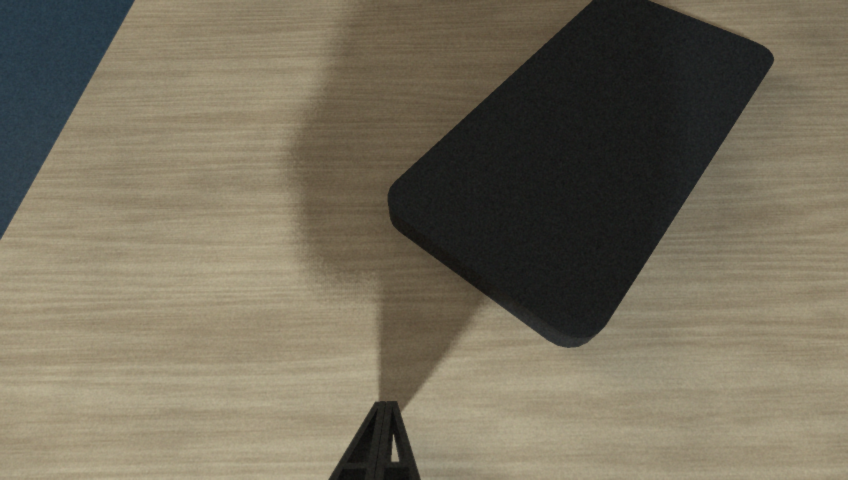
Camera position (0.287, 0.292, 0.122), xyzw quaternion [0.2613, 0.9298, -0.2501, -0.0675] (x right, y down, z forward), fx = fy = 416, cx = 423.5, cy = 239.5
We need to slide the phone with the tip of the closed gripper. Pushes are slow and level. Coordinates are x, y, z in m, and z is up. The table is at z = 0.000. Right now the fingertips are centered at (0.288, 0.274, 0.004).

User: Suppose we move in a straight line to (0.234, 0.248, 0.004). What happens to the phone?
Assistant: It slides along with almost no turn.
